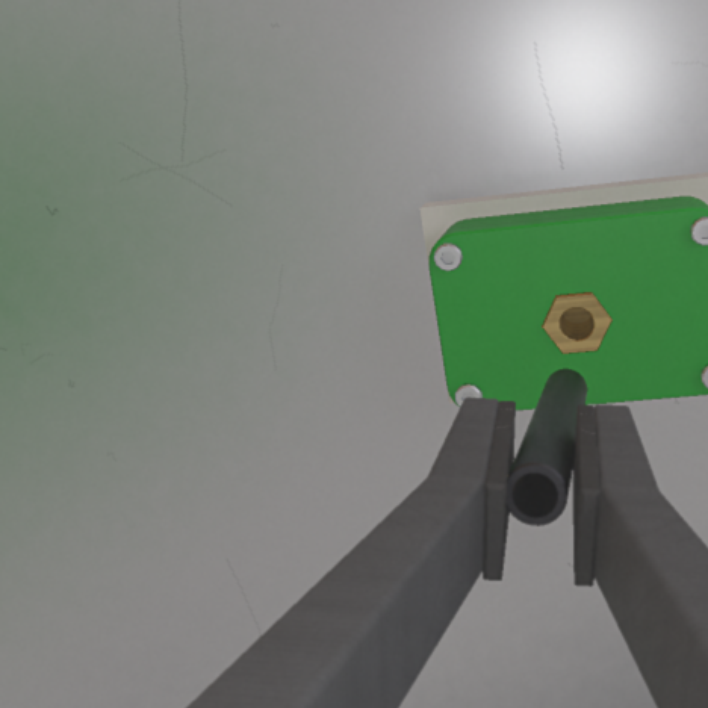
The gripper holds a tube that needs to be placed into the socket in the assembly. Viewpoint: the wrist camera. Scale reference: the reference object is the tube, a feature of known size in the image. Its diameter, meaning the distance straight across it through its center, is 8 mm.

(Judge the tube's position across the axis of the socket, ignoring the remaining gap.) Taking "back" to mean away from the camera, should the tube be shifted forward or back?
back
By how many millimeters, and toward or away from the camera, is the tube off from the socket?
0.7 mm toward the camera.
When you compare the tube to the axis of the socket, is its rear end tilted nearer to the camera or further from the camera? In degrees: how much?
nearer, 8°
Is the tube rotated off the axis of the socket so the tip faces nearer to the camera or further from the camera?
further
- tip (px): (566, 389)
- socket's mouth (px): (576, 324)
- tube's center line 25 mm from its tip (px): (554, 429)
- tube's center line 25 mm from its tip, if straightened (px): (562, 452)
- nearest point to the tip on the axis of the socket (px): (575, 393)
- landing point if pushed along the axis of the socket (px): (569, 321)
